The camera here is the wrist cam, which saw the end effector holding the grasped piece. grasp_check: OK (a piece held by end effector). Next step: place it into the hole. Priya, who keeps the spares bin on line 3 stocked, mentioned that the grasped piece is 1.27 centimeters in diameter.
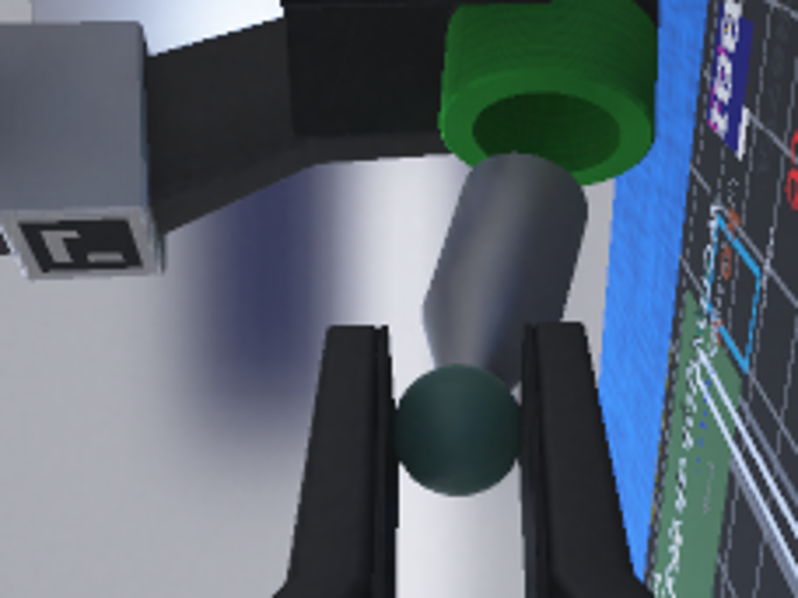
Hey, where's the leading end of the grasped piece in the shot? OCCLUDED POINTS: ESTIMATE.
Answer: x=526, y=200
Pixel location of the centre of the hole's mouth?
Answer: x=546, y=135
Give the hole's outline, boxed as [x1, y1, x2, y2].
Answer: [472, 92, 621, 174]
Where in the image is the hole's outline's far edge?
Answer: x=544, y=173
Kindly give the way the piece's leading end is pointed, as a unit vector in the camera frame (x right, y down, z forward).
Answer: [0.20, -0.79, 0.58]
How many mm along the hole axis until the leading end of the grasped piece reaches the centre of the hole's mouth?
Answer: 9.2 mm
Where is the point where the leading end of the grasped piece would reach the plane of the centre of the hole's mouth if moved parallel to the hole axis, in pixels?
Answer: x=531, y=119
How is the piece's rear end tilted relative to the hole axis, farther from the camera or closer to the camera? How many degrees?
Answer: 18° closer
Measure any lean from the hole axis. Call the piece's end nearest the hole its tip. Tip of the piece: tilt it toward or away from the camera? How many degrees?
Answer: Toward, 18°
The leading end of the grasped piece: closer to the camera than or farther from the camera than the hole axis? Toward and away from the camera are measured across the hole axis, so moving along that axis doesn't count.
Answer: Closer
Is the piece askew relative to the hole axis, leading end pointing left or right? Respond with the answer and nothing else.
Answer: Right
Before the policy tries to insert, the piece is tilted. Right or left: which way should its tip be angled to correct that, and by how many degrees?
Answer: Left, 9 degrees
